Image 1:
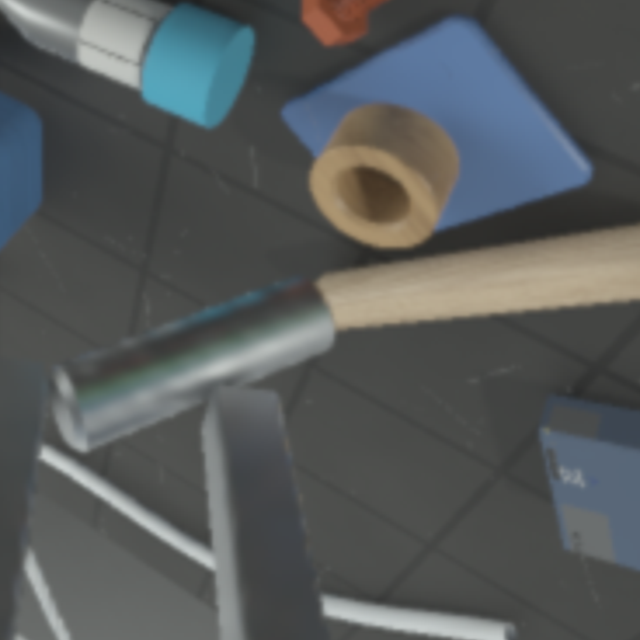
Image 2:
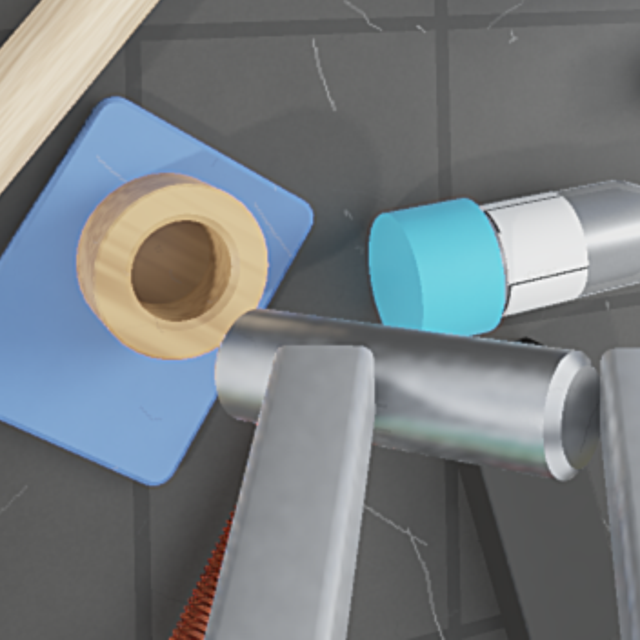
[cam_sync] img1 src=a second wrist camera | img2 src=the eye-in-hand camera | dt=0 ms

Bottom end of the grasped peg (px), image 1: [315, 310]
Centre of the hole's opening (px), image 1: [371, 199]
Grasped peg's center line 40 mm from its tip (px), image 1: [106, 393]
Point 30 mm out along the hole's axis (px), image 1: [314, 305]
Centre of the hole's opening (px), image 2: [183, 272]
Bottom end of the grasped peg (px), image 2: [243, 362]
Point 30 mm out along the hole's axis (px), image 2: [239, 314]
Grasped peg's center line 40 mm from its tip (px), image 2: [520, 406]
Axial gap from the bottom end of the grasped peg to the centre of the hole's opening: 35 mm
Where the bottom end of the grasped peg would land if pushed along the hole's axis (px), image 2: [178, 305]
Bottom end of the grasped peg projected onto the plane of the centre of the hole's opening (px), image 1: [382, 185]
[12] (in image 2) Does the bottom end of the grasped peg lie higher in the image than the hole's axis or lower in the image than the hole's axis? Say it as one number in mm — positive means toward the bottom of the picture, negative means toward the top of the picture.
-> +5
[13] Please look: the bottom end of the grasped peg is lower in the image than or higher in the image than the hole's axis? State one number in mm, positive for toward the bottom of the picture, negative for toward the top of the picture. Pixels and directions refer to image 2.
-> +5
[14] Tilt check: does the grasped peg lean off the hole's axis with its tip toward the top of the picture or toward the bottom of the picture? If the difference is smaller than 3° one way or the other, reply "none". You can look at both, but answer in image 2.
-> none
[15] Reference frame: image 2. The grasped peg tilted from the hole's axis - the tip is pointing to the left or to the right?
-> Left
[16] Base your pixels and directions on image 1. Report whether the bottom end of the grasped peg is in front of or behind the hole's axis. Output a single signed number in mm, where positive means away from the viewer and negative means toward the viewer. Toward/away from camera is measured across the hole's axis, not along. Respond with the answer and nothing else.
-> -5
